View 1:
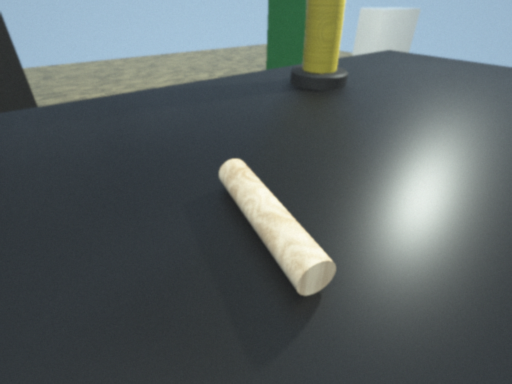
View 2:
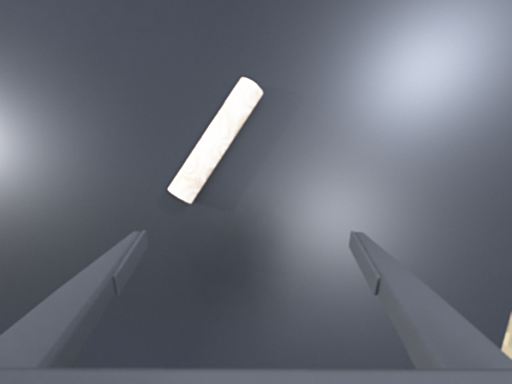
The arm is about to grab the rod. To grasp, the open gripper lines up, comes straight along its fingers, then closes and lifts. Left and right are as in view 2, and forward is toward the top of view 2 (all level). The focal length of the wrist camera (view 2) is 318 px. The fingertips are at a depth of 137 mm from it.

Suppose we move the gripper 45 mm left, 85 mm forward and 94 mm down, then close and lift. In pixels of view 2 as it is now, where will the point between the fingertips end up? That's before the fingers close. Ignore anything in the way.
(189, 111)

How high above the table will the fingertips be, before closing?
32 mm

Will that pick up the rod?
No
